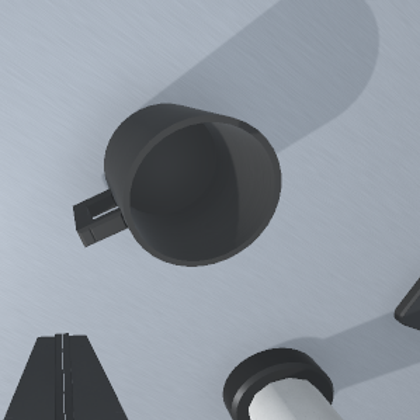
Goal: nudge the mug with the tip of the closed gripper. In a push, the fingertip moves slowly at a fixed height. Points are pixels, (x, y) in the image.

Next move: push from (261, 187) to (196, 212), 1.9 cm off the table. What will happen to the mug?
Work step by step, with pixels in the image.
In the image, it goes mostly left.
The center of mass is at (166, 178). Projected to the push's height, it's at (161, 173).
The push's line passes below the center of mass.
Pushing left, below the center of mass, turns it clockwise.
Answer: It slides, and turns clockwise by about 25° (seen from above).
